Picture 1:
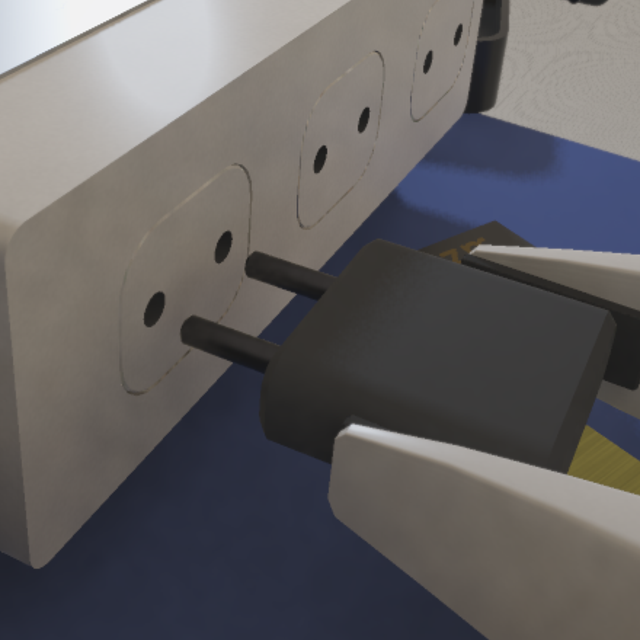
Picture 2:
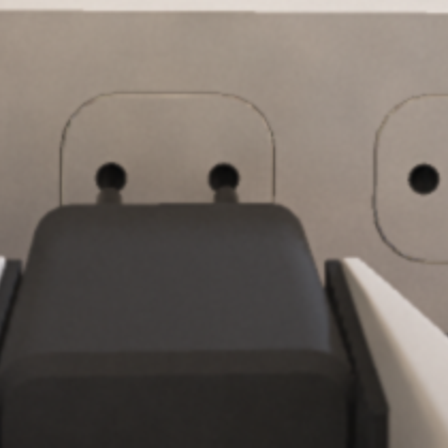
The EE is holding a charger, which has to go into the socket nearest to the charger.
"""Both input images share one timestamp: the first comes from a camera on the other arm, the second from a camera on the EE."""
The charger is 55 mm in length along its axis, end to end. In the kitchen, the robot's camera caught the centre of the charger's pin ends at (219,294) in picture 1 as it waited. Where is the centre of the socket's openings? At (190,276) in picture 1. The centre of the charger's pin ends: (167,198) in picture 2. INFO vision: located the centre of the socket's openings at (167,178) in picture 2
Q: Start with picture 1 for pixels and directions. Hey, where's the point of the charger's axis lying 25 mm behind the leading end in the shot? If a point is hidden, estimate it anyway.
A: (373,348)

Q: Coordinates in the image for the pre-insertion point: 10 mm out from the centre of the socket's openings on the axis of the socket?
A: (248,298)

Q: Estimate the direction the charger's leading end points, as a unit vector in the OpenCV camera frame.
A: [-0.90, -0.27, 0.33]

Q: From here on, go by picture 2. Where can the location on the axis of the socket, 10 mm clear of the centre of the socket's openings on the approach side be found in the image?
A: (166,204)

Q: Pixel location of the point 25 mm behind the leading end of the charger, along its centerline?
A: (170,278)

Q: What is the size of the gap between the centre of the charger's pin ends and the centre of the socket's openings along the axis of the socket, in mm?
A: 5.0

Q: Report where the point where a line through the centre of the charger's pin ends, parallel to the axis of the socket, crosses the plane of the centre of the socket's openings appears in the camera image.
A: (168,185)

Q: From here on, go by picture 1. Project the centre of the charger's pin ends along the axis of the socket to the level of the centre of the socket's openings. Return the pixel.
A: (190,283)

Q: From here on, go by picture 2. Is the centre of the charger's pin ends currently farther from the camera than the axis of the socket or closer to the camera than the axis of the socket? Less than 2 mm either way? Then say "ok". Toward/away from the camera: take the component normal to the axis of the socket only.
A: ok

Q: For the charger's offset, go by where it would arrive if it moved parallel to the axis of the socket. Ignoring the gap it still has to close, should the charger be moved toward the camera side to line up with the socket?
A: Yes

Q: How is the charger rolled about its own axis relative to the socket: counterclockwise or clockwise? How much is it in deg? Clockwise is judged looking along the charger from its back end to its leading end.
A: 0.0°

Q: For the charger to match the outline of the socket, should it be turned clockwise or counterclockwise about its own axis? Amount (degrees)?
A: 0.0°

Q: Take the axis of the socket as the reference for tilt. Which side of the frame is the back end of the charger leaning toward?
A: Right

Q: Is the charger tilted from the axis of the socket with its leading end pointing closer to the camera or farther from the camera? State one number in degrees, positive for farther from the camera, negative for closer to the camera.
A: +0.1

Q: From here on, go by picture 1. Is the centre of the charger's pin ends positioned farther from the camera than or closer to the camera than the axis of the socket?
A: farther

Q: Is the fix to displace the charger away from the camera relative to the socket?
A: No
